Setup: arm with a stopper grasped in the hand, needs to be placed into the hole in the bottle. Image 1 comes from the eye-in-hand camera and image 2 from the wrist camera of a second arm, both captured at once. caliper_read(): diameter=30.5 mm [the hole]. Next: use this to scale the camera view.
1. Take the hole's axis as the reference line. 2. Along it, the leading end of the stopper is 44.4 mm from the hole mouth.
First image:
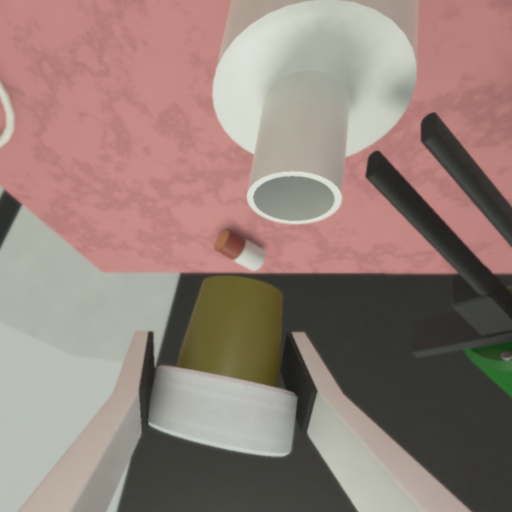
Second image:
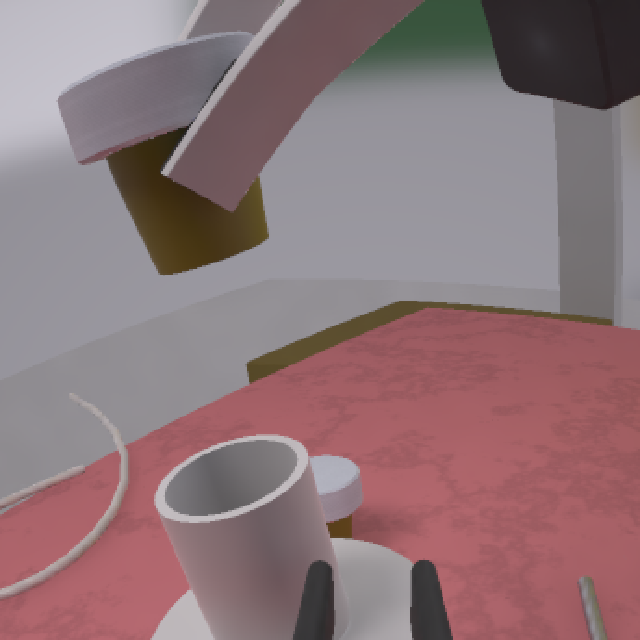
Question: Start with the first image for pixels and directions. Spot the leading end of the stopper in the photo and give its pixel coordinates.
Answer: [241, 289]
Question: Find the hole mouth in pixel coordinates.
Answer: [292, 200]
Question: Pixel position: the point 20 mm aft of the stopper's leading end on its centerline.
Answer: [230, 352]
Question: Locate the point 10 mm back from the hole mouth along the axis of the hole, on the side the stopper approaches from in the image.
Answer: [289, 223]
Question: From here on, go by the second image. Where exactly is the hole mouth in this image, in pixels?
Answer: [230, 474]
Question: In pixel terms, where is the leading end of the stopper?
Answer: [213, 253]
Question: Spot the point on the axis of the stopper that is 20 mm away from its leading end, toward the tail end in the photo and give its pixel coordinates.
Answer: [186, 168]
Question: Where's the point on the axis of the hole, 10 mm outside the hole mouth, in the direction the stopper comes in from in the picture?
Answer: [216, 435]
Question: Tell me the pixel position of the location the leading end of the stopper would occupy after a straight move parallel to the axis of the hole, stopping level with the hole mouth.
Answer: [263, 428]
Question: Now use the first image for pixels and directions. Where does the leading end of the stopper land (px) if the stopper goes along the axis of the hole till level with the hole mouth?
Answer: [261, 170]
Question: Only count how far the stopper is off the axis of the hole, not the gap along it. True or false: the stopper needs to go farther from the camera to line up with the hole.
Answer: True
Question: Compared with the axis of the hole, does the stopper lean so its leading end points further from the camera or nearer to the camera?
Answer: Nearer
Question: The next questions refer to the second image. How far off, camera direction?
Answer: 18.0 mm too far from the camera.
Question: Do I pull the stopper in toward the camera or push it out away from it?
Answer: Pull it in toward the camera, 18.0 mm.
